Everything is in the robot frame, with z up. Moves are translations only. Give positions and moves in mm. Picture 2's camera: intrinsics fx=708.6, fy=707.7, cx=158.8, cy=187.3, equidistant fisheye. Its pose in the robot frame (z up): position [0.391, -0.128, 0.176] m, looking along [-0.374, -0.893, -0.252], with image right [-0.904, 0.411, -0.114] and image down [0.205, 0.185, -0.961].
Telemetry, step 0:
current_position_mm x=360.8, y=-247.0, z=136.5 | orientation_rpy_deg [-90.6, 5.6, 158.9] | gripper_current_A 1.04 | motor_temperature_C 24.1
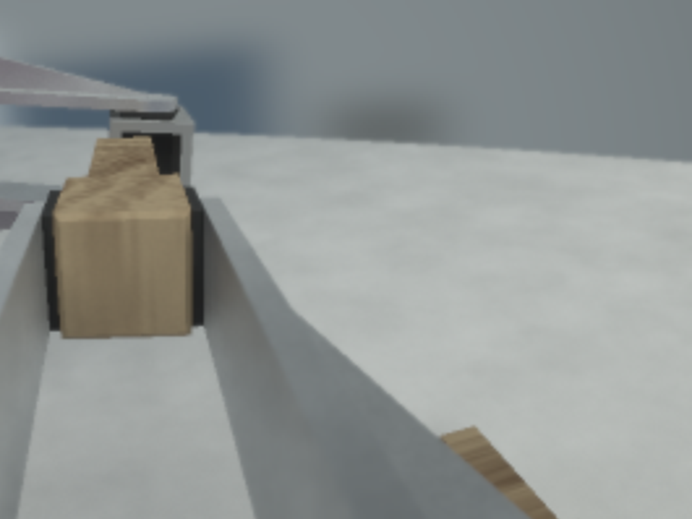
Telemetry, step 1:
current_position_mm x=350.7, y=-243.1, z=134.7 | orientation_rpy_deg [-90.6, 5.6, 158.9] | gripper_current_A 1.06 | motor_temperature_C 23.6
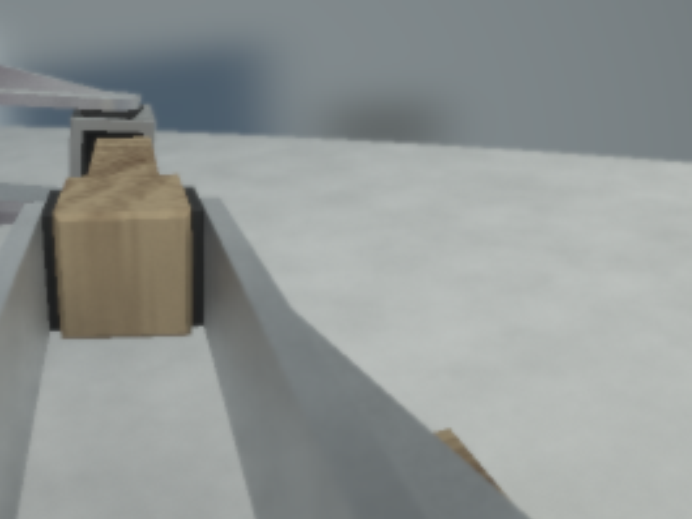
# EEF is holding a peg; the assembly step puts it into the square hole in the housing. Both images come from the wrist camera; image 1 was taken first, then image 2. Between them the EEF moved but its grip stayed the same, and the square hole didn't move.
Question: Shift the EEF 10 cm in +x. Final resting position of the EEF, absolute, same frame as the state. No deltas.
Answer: x=450.7, y=-243.1, z=134.7

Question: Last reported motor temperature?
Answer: 23.6 C

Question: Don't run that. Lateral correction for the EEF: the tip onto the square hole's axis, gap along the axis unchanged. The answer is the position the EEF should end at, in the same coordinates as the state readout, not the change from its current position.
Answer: x=354.1, y=-244.4, z=135.9
